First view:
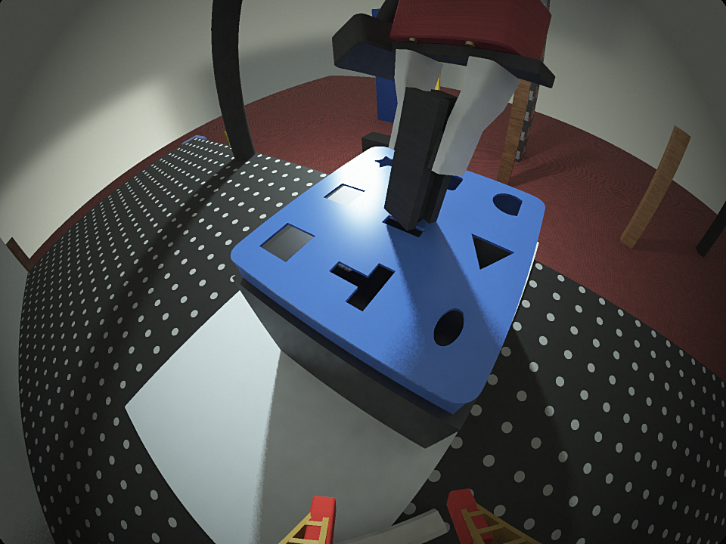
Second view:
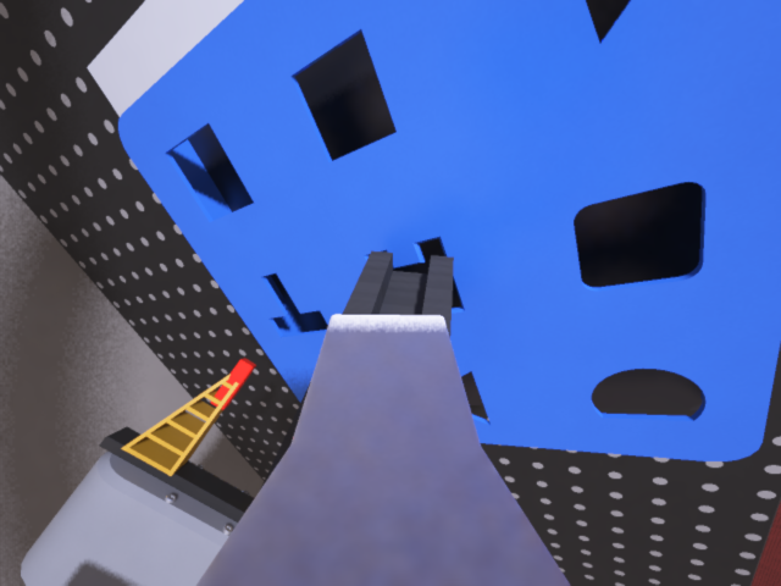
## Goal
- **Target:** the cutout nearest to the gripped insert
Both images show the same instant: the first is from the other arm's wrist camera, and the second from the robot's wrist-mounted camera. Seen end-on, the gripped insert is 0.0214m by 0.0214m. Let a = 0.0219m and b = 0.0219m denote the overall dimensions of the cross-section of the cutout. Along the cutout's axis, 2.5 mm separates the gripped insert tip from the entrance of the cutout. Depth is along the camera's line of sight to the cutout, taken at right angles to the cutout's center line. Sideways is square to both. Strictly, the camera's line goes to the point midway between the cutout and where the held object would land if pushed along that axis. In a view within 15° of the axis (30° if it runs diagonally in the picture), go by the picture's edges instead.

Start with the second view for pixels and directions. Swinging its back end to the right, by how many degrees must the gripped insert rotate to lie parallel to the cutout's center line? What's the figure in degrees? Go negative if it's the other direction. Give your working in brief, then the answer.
Tip at [410, 287]
10 mm back along its center line: [405, 310]
If it were straight, that would be at [399, 307]
The difference has a component of 6.8 px to the right
At about 3.94 px/mm, that's 6.8 / 3.94 = 1.7 mm
Its back end leans asin(1.7 / 10) = 10° that way, so its tip points to the left
Final answer: -10
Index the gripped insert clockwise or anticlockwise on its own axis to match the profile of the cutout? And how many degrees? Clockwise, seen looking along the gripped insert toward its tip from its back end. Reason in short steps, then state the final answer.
Across its tip, its midline runs from [373, 284] to [449, 291]
Matched to the cutout, that would run from [376, 296] to [448, 278]
So it's rolled about 23° clockwise
Final answer: anticlockwise, 23°
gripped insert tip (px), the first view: [410, 214]
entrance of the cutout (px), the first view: [410, 218]
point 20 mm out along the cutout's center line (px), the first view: [412, 188]
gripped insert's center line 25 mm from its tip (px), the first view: [420, 175]
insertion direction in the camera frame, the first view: [0.07, 0.65, 0.76]
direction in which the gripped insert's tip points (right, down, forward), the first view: [-0.10, 0.68, 0.73]
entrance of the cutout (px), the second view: [414, 283]
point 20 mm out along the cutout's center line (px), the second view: [390, 325]
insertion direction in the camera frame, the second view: [0.34, -0.53, 0.78]
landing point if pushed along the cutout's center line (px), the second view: [413, 283]
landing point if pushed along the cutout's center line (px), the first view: [410, 218]
